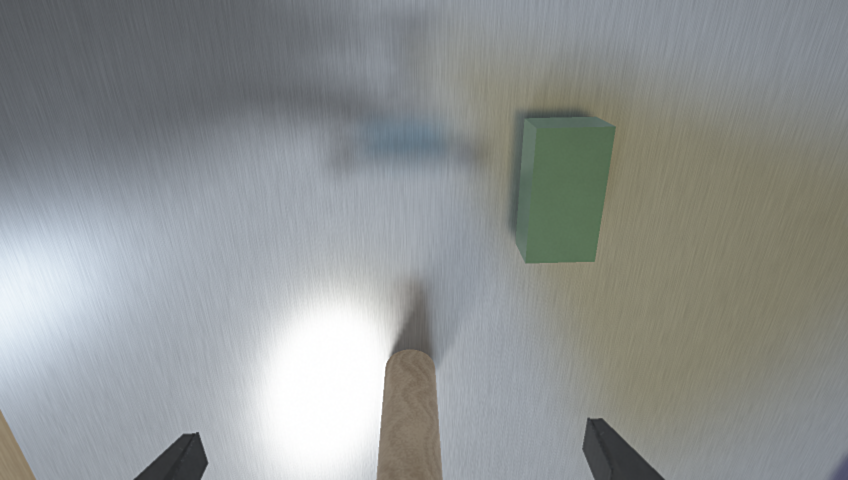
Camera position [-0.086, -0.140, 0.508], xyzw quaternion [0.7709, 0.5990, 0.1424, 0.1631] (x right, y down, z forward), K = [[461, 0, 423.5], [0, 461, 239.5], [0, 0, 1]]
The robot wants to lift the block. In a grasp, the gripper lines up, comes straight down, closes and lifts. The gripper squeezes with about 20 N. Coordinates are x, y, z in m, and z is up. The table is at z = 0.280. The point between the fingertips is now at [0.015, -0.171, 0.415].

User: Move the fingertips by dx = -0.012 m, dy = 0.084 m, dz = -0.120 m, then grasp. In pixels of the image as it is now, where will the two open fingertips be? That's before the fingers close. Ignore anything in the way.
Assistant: [454, 193] and [670, 186]

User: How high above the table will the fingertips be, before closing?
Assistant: 0.015 m

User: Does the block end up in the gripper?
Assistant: Yes
